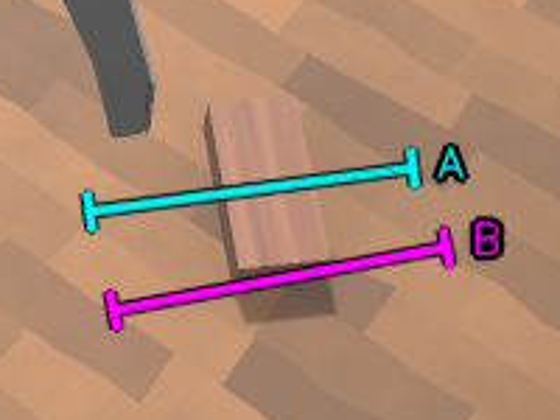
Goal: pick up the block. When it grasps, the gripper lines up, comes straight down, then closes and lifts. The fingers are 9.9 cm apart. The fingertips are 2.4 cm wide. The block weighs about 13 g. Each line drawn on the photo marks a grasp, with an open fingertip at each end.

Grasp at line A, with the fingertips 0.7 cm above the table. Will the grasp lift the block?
Yes.
